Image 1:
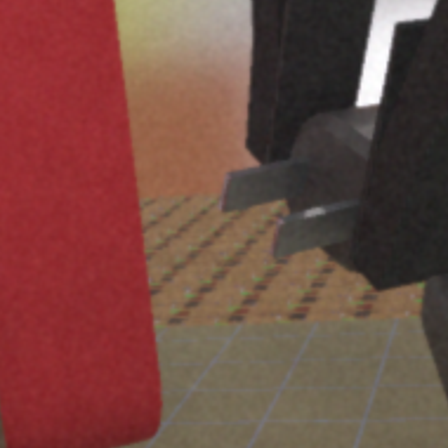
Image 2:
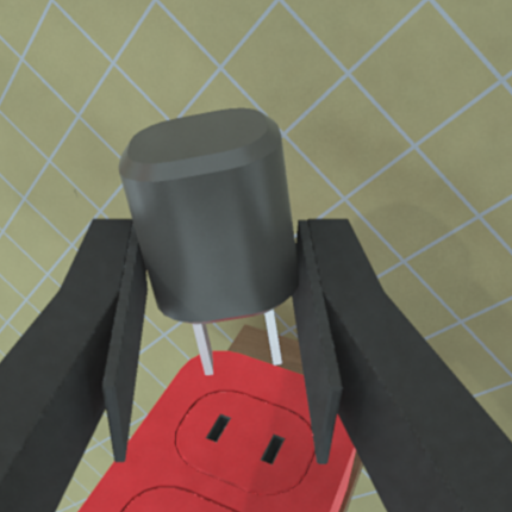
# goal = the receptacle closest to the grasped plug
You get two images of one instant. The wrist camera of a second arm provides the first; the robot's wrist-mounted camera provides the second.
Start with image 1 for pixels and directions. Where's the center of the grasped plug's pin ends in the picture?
(248, 215)
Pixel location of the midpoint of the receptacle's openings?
(90, 259)
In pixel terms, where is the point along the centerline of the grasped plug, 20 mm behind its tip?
(348, 191)
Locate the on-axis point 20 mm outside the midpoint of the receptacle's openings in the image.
(220, 234)
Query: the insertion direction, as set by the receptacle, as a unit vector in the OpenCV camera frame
[-0.91, 0.20, -0.37]
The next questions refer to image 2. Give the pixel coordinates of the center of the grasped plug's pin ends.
(242, 360)
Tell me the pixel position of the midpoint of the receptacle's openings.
(245, 438)
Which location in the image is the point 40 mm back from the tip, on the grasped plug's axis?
(202, 163)
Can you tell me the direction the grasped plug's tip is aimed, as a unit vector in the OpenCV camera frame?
[0.19, 0.82, 0.54]
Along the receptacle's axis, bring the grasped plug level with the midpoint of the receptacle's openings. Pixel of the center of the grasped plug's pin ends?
(239, 443)
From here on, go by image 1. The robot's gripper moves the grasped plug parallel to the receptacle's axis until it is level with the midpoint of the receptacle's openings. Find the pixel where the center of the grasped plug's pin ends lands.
(87, 245)
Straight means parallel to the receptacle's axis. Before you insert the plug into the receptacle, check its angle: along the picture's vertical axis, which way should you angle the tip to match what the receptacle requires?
Up
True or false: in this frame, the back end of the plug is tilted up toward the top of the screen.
True
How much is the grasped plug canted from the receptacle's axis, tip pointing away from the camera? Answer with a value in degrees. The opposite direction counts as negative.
-11
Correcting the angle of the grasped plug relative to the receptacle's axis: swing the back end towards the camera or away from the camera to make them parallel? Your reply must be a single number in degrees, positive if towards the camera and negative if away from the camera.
11
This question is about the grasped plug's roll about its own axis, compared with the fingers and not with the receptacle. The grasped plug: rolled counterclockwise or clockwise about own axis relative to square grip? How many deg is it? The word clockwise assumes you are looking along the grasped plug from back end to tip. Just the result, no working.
Counterclockwise, 1 degree
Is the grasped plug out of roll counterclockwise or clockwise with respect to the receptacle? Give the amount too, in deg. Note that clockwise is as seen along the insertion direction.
Counterclockwise, 28 degrees
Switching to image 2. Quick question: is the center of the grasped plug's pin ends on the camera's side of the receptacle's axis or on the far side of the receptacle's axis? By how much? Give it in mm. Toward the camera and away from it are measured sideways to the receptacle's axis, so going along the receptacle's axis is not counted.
Camera's side, 1 mm
